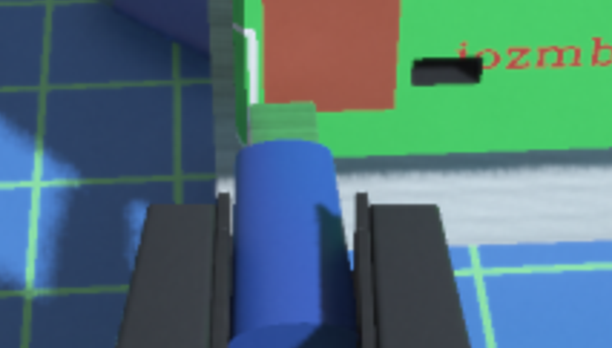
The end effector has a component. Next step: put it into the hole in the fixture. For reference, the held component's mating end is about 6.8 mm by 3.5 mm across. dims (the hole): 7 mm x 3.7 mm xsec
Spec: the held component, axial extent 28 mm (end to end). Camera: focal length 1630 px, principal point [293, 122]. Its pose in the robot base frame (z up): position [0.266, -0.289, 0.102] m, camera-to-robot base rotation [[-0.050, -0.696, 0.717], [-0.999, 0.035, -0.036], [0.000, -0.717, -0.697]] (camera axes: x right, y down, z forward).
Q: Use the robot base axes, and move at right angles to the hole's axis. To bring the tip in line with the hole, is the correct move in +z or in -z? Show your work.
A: Move right ≈ 16.6 mm, along [0.00, -0.99, 0.12]
Move away from the camera ≈ -0.6 mm, along [0.00, -0.12, -0.99]
z: 16.6 × 0.12 + -0.6 × -0.99 = 2.6 mm
So: +z
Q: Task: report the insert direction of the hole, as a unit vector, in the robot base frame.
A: [1.00, 0.00, 0.00]
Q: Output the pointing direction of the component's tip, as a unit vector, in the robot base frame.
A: [1.00, 0.00, 0.00]
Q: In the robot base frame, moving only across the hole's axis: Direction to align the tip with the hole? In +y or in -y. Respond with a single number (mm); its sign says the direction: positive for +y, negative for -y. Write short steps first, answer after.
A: Move right ≈ 16.6 mm, along [0.00, -0.99, 0.12]
Move away from the camera ≈ -0.6 mm, along [0.00, -0.12, -0.99]
y: 16.6 × -0.99 + -0.6 × -0.12 = -16.4 mm
So: -16.4
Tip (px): [281, 115]
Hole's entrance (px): [446, 71]
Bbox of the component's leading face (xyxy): [246, 101, 316, 129]
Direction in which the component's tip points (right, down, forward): [-0.05, -0.69, 0.72]
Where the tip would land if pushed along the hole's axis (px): [280, 96]
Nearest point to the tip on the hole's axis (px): [450, 90]
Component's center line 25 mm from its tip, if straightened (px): [294, 314]
